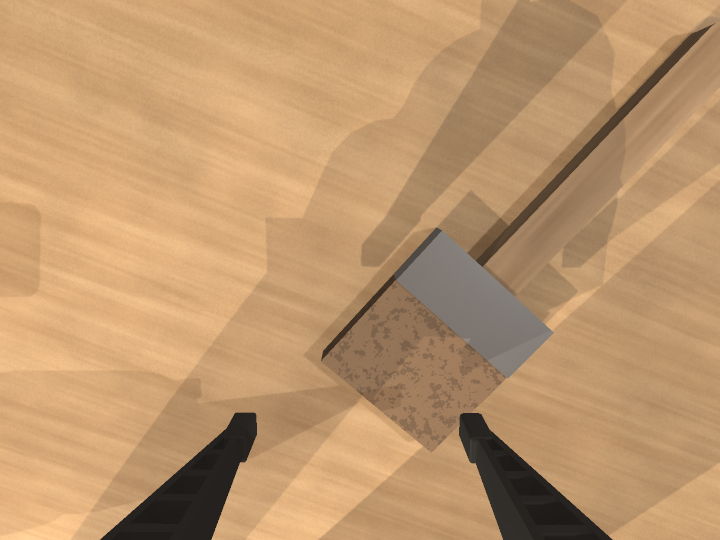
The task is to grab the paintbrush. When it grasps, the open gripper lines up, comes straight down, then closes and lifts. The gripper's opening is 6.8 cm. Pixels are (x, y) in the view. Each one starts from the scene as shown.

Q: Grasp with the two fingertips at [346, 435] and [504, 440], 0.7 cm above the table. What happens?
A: It slips out as the fingers close.

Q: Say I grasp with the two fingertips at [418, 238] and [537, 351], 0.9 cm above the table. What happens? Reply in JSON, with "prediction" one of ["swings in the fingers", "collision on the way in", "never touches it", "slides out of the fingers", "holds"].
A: {"prediction": "holds"}

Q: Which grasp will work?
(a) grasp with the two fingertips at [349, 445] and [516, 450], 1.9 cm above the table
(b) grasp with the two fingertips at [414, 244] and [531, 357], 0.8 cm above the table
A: (b)
